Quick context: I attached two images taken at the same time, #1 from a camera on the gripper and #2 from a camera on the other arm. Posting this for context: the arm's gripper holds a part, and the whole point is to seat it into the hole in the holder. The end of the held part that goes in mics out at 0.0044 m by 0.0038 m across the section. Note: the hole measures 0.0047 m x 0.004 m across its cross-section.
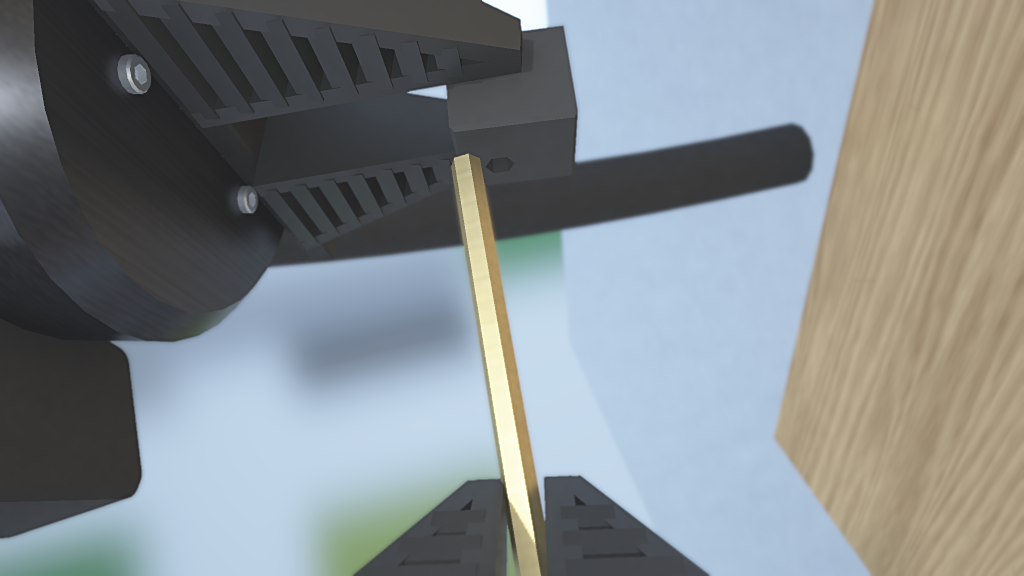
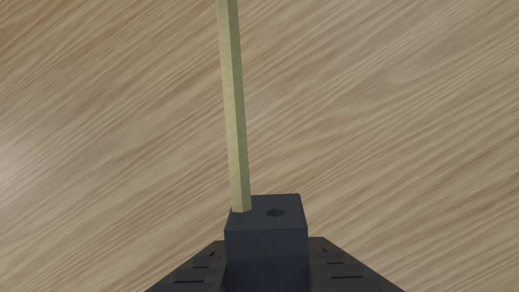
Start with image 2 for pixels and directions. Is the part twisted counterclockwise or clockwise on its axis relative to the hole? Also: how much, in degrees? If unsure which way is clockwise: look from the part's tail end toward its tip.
12° counterclockwise

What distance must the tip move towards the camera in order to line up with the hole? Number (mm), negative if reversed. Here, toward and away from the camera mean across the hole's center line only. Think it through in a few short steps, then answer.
Image 2: tip at (241, 210), hole at (275, 212)
Image 1: tip at (465, 161), hole at (500, 165)
Let g be the gap along the axis, d the offset away from image 2's camera, and s the offset to the right in image 2
s ≈ -7.0 mm
In image 2 it looks 0.8 mm out along the axis: 0.92 g + 0.4 d + 0.02 s = 0.8
In image 1 it looks -4.9 mm across the axis (right is positive): 1.0 d + 0.08 s = -4.9
Solving: g = 2.9 mm, d = -4.3 mm
Answer: -4.3

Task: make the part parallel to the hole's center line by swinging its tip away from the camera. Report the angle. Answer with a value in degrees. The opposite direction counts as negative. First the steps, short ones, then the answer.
If it were straight, the part would be seen about 67° from end-on
It's seen about 71° from end-on
Its tail end leans 71 - 67 = 4° farther from the camera, so its tip points closer to the camera
Answer: 4
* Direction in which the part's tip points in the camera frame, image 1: [-0.16, -0.91, 0.38]
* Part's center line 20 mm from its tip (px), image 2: (234, 109)
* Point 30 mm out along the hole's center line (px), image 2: (267, 68)
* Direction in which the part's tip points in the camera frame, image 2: [0.07, 0.99, 0.13]
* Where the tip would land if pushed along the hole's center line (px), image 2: (242, 223)
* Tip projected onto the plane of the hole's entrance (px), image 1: (463, 144)
